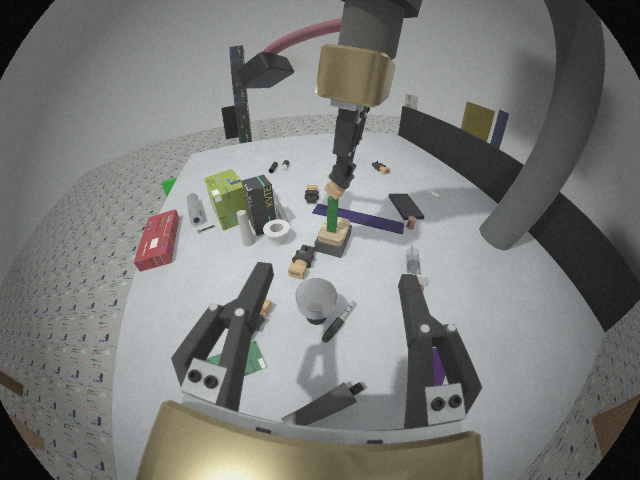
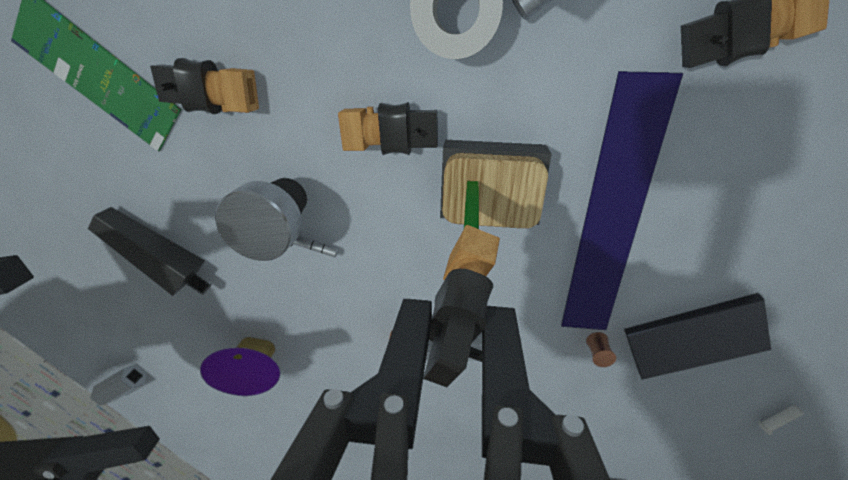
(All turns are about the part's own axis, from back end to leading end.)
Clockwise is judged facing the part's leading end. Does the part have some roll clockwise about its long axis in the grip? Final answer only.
No
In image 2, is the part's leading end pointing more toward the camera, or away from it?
Away
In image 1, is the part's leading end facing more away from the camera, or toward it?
Away
